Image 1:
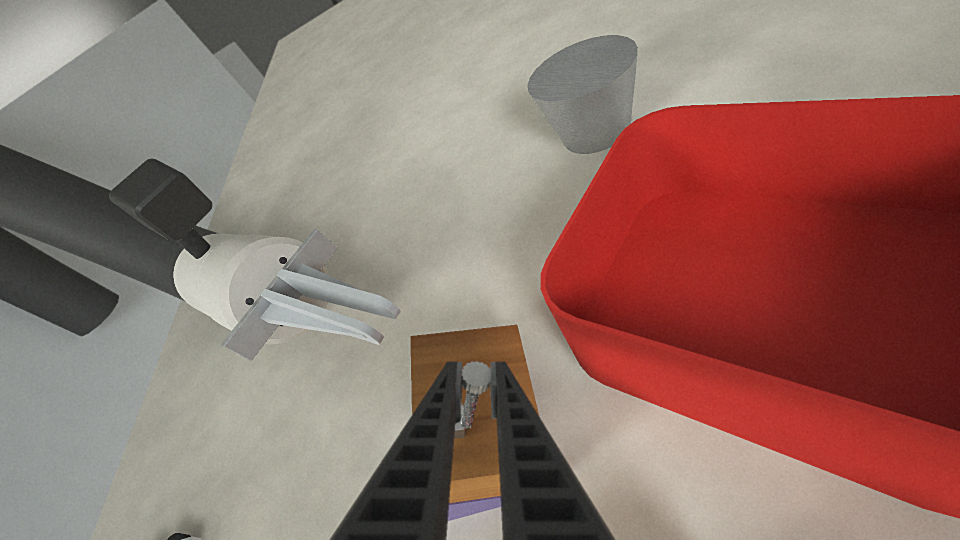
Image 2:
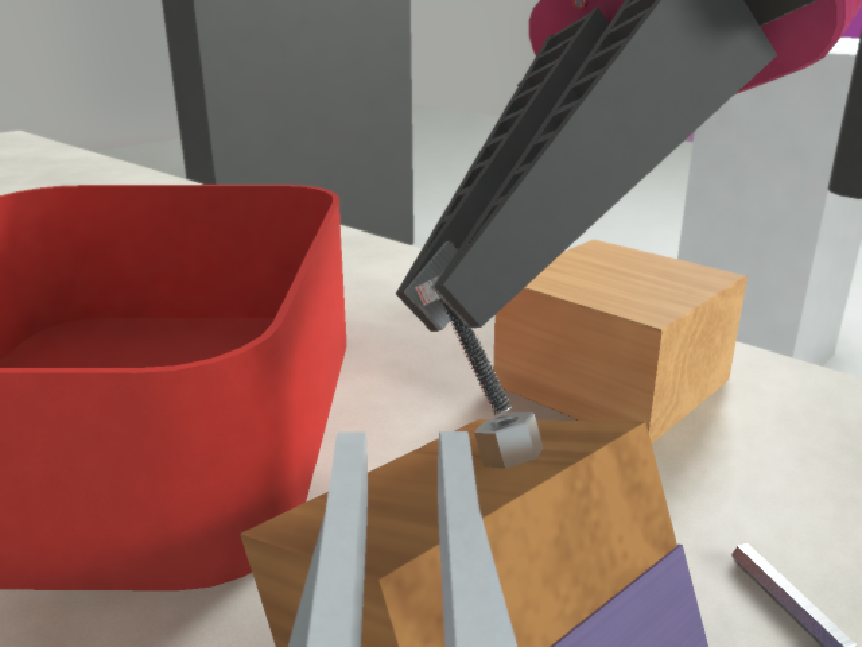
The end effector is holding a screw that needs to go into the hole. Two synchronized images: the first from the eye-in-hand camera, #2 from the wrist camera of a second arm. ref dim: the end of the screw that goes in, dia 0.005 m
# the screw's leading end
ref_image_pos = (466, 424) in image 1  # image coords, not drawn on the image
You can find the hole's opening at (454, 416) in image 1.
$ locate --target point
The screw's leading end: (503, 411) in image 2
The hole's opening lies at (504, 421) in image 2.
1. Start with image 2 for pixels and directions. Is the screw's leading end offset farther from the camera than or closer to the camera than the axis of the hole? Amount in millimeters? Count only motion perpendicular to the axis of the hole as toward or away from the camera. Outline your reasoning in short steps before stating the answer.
Image 2: tip at (503, 411), hole at (504, 421)
Image 1: tip at (466, 424), hole at (454, 416)
Let g be the gap along the axis, d the offset away from image 2's camera, and s the offset to the right in image 2
s ≈ 0.5 mm
In image 2 it looks 2.4 mm out along the axis: 0.97 g + 0.24 d = 2.4
In image 1 it looks 4.7 mm across the axis (right is positive): 0.76 d - 0.65 s = 4.7
Solving: g = 0.8 mm, d = 6.6 mm
Answer: Farther, 6.6 mm
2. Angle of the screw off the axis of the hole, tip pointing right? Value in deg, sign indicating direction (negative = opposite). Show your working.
Tip at (503, 411)
30 mm back along its center line: (447, 296)
If it were straight, that would be at (469, 288)
The difference has a component of 23.3 px left
At about 4.29 px/mm, that's 23.3 / 4.29 = 5.4 mm
Its rear end leans asin(5.4 / 30) = 10° that way, so its tip points right
Answer: 10
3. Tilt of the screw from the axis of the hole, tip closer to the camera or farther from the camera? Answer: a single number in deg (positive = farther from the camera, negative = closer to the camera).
-3
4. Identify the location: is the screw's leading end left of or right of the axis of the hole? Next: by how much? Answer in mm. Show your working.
Tip at (503, 411), hole at (504, 421)
Gap along the axis ≈ 0.8 mm
Pushed straight in, it lands at (504, 414)
Its miss has a component of 2.0 px right
Scale that way ≈ 4.33 px/mm
Offset = 2.0 / 4.33 = 0.5 mm
Answer: Right, 0.5 mm
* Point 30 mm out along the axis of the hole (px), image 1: (451, 382)
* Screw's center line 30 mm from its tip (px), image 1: (475, 382)
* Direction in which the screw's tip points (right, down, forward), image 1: [-0.14, 0.77, 0.62]
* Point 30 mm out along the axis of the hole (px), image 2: (469, 294)
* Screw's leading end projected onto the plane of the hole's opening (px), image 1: (466, 424)
